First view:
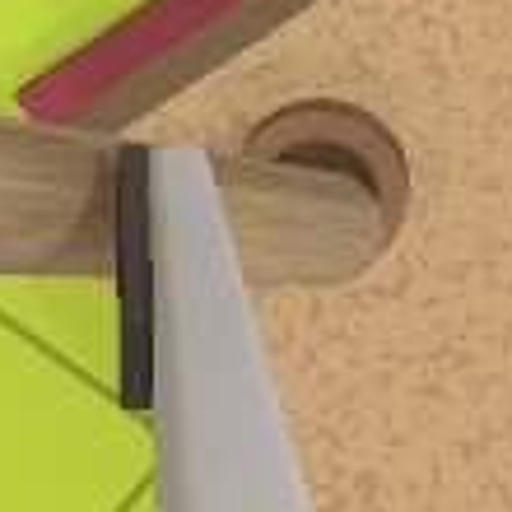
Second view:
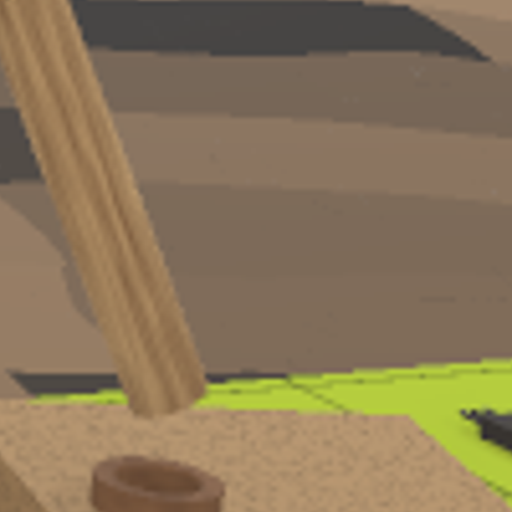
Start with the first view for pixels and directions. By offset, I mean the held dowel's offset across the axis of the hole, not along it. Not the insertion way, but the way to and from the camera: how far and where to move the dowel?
1.1 mm farther from the camera
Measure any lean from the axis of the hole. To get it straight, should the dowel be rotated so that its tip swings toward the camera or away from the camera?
Toward the camera
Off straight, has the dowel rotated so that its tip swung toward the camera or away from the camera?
Away from the camera
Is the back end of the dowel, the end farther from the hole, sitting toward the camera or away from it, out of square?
Toward the camera
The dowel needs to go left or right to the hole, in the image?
Left
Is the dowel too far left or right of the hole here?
right
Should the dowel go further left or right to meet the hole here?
left
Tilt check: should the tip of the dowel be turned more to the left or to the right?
left
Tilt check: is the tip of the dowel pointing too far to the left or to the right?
right
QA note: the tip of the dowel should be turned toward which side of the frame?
Left
